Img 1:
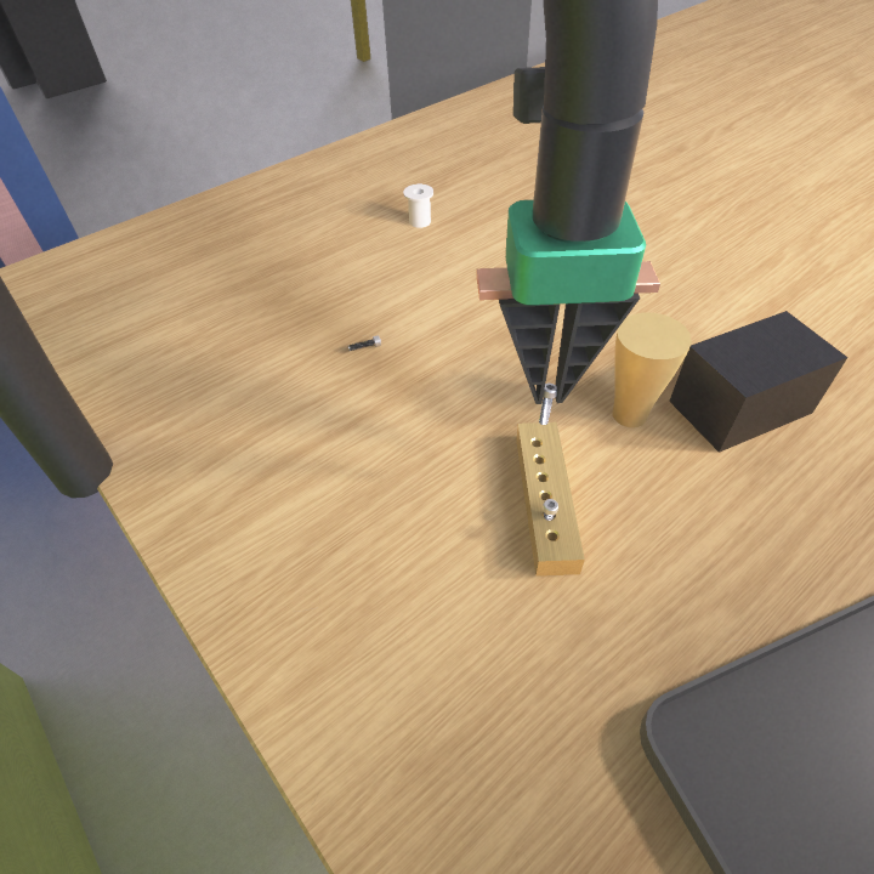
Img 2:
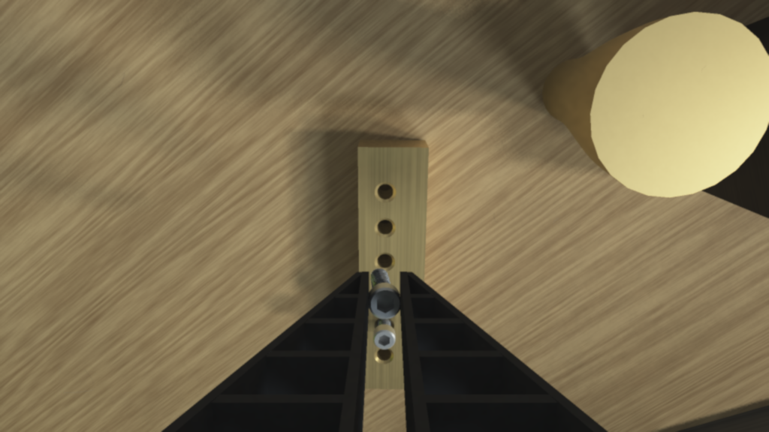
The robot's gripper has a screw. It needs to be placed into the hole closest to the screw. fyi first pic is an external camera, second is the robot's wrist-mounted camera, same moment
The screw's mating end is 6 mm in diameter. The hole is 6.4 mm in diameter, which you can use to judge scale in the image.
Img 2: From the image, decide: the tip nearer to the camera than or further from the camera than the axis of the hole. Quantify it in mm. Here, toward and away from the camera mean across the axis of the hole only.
Further, 3.0 mm

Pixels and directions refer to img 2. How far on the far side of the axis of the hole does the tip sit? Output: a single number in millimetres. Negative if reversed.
3.0

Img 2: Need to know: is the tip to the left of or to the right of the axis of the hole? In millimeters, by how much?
Left, 2.0 mm

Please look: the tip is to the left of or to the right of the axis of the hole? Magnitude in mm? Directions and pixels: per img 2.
Left, 2.0 mm

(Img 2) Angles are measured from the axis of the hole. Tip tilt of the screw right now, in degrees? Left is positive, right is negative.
+4°

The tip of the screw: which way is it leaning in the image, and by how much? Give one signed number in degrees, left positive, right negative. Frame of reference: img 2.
4°

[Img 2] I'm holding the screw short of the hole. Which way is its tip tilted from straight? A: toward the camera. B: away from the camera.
B

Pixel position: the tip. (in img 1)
(543,422)

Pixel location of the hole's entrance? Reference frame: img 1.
(539,459)

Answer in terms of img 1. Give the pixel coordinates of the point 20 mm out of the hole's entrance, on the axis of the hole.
(542,440)

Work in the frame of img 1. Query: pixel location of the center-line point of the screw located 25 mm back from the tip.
(549,390)

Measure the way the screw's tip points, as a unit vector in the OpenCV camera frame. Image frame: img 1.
[-0.04, 0.75, 0.66]

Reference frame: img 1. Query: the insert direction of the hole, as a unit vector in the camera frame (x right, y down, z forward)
[0.03, 0.65, 0.76]

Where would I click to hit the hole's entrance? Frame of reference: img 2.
(385,228)

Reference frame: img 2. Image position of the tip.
(379,276)

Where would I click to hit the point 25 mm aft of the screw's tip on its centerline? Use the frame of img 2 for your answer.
(384,301)

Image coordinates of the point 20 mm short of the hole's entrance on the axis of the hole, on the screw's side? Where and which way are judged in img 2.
(385,245)

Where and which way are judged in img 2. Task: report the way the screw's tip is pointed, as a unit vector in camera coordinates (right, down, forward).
[-0.07, -0.16, 0.98]

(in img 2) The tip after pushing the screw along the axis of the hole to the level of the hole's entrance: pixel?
(380,234)

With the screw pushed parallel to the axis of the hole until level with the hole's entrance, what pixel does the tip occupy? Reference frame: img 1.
(537,462)
